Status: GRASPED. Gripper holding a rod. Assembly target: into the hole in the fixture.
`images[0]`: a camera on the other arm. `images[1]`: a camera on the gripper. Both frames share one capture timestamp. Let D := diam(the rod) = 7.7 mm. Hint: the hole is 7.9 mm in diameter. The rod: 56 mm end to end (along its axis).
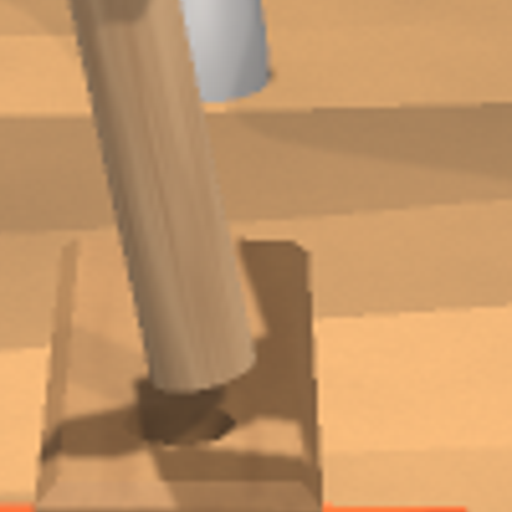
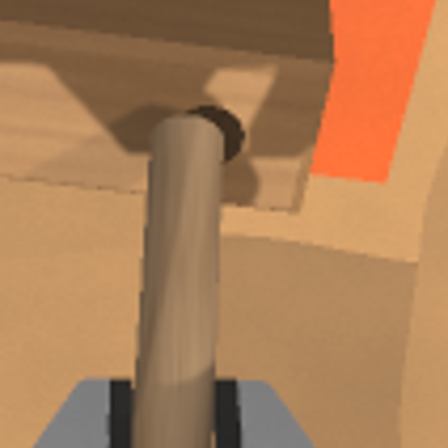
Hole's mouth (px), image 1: (179, 423)
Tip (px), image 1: (203, 368)
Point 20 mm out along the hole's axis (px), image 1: (190, 160)
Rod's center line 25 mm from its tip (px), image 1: (134, 47)
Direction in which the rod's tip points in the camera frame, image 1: [0.16, 0.96, 0.24]
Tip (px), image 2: (186, 140)
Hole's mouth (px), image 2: (207, 136)
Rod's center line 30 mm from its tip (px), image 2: (175, 378)
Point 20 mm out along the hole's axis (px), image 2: (206, 255)
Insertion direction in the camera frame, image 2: [0.01, -0.69, 0.73]
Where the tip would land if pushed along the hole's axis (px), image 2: (187, 122)
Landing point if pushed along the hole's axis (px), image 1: (201, 411)

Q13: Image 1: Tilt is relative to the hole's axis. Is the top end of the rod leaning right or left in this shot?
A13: Left.

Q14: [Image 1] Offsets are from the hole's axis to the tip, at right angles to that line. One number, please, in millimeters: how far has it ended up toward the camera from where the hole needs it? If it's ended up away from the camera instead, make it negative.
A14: -2 mm

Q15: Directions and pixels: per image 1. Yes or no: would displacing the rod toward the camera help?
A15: Yes

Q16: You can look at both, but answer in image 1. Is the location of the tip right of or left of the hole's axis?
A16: Right

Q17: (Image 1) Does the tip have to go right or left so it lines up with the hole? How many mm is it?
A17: Left, 2 mm

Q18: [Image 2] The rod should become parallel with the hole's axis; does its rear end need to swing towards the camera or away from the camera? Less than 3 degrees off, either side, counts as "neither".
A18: Towards
